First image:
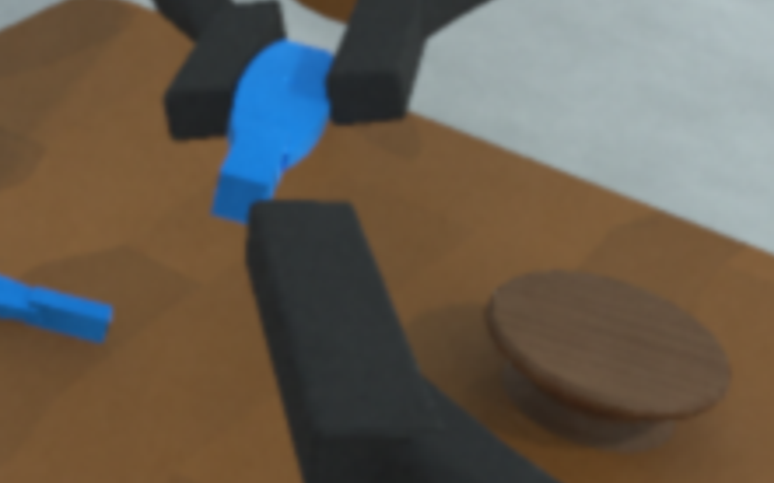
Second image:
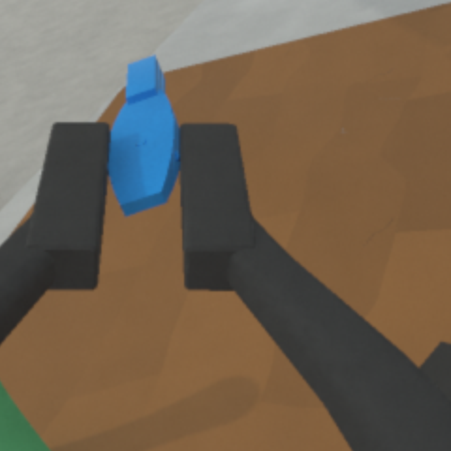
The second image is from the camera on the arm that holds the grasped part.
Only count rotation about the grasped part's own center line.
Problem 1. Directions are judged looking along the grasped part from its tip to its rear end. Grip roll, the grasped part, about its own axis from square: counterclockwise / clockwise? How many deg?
22° clockwise
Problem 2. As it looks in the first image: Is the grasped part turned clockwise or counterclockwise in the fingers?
Clockwise
